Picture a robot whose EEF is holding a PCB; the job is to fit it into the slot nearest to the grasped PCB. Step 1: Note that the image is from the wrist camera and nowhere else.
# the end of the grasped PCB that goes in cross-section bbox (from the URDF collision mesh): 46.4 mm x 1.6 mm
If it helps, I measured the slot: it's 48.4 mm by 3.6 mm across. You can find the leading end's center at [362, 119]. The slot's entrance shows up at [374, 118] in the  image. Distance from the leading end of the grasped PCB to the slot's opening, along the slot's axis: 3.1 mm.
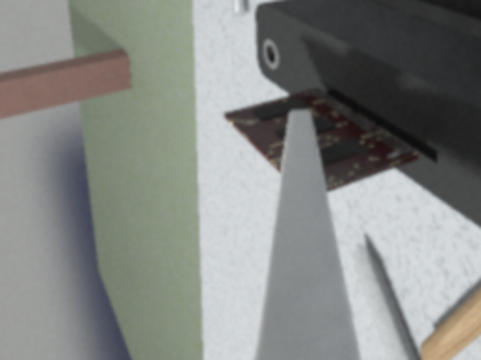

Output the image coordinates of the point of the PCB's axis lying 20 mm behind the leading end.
[299, 138]

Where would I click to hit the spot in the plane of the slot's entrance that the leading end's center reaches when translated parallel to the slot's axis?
[371, 116]

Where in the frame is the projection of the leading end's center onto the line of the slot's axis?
[365, 121]

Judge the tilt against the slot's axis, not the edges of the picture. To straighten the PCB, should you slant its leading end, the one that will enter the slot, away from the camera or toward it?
away

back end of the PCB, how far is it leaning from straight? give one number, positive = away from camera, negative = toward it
+2°

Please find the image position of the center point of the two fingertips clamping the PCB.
[300, 132]

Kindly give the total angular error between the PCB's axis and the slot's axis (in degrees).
2°
